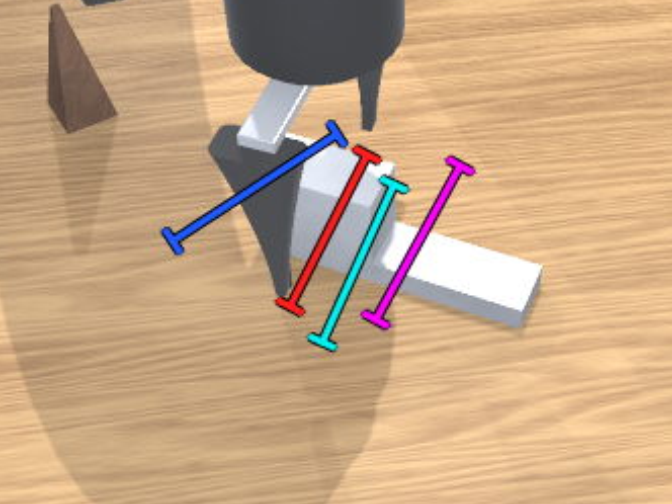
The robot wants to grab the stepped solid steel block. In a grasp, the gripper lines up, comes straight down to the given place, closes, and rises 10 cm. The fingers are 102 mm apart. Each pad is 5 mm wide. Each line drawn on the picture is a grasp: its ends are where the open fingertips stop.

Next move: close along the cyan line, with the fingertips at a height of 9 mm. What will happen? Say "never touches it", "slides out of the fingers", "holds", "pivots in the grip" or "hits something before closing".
holds
